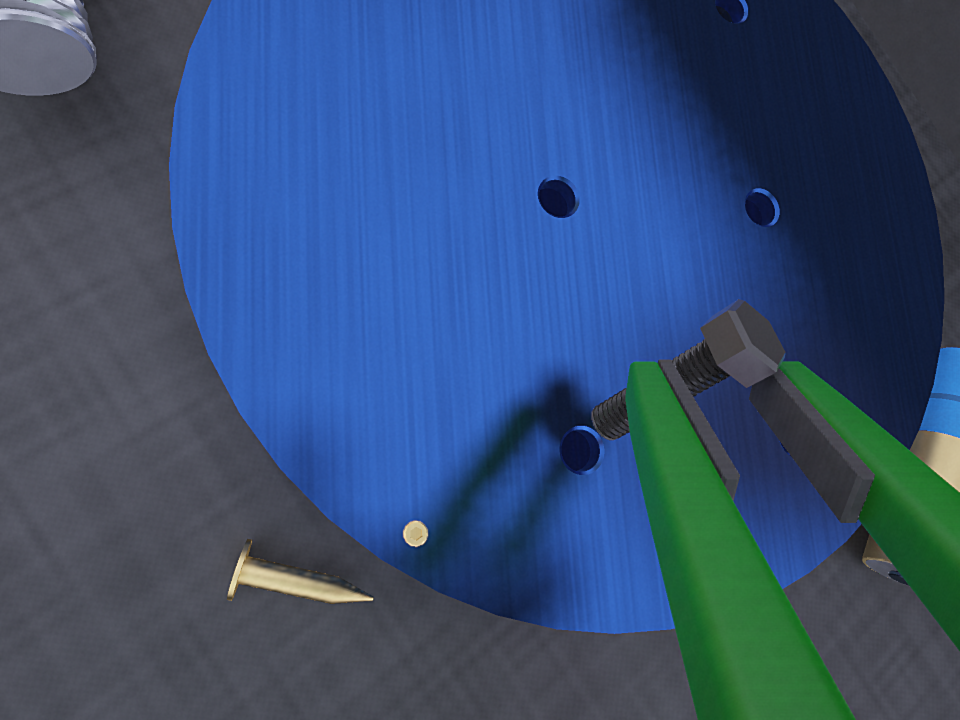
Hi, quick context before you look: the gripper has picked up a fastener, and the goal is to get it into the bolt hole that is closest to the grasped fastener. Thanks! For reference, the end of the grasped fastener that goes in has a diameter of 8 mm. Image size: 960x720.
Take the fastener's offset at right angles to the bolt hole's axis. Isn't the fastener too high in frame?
Yes
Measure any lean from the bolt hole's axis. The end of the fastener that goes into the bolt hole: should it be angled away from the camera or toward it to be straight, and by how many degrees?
Away from the camera, 25°
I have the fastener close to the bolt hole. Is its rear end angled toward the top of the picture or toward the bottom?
Top
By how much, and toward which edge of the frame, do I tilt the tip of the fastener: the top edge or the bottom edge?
19° toward the top edge
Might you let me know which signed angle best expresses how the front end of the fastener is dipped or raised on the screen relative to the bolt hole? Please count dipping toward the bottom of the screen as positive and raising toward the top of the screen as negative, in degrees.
+19°
